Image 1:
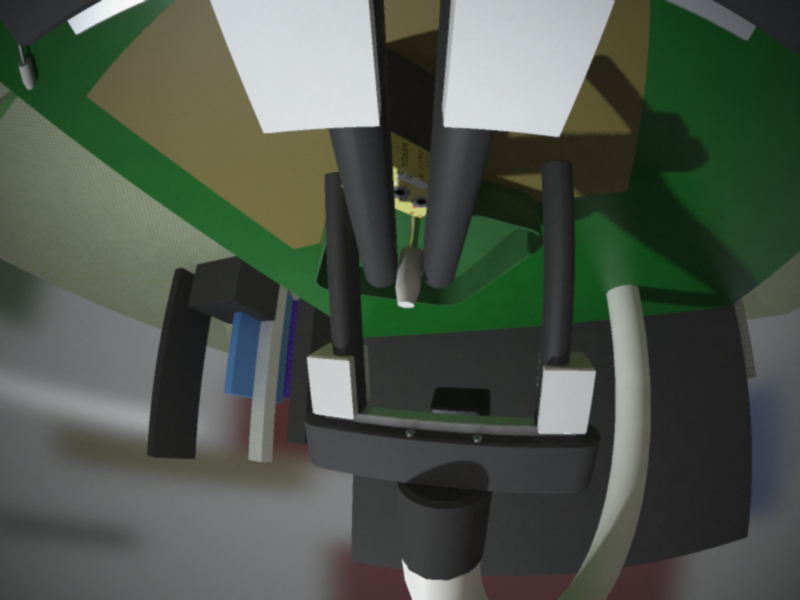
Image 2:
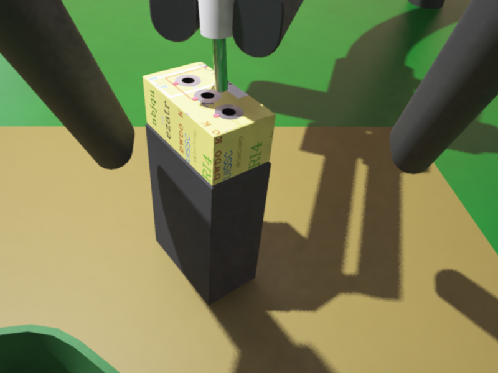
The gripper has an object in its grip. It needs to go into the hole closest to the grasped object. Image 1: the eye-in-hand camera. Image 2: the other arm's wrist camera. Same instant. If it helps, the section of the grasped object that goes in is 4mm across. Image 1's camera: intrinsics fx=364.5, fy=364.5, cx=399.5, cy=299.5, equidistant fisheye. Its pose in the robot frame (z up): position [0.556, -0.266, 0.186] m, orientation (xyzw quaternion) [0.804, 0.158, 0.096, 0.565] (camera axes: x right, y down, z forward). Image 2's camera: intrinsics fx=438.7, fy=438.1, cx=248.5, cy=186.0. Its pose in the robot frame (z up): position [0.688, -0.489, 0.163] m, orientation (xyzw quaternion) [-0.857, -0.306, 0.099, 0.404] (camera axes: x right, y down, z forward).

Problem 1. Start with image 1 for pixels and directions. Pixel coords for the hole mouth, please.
(421,201)
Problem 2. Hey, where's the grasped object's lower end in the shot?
(416,217)
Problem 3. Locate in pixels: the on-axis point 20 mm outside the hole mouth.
(421,239)
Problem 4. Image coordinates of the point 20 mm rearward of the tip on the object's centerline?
(411,256)
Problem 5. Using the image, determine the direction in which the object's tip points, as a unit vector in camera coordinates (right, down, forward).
[0.11, -0.93, 0.35]
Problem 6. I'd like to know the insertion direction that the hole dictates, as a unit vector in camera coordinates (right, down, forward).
[0.02, -0.94, 0.34]
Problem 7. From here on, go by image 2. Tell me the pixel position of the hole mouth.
(228,112)
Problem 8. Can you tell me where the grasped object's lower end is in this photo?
(221,90)
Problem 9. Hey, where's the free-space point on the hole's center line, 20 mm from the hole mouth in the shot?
(232,53)
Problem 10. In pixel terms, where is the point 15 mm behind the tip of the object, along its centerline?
(219,42)
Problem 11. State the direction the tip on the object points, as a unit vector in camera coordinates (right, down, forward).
[0.01, 0.78, 0.63]
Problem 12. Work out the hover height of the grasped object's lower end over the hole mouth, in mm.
7.9
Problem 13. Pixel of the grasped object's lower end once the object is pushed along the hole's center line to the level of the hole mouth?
(220,112)
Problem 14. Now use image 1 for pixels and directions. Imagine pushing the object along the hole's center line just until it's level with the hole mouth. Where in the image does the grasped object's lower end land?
(416,203)
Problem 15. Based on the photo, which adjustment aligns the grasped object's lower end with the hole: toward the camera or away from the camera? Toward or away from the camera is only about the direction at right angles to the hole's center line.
Toward
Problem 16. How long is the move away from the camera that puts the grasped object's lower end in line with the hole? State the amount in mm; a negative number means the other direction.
-1.2
